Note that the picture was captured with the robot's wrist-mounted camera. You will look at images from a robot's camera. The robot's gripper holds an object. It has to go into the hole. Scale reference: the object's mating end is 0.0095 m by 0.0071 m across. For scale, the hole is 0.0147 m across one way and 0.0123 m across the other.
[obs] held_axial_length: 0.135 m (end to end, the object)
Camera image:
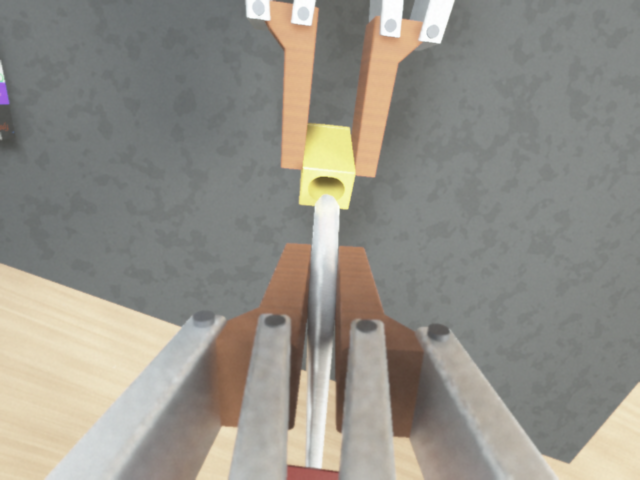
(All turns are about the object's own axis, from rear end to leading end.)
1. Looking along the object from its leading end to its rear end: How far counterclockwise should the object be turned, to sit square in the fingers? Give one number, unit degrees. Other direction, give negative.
-23
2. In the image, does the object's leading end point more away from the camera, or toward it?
away
